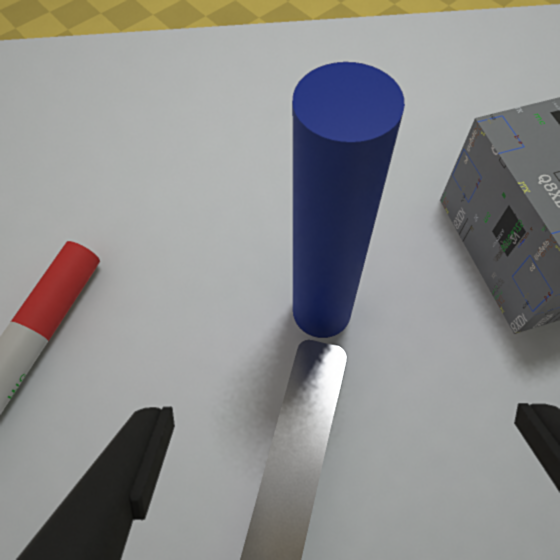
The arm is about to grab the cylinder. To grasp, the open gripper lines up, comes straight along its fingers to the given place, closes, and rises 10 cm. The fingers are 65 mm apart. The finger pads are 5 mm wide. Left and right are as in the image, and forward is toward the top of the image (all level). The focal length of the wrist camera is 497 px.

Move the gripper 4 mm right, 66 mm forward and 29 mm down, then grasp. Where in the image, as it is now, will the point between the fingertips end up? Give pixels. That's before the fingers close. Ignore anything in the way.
(333, 218)

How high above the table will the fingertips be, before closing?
67 mm

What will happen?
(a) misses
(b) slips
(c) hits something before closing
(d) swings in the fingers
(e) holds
e

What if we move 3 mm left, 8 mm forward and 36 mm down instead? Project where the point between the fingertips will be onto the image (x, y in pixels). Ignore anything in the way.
(318, 416)

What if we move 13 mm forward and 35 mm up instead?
(358, 262)
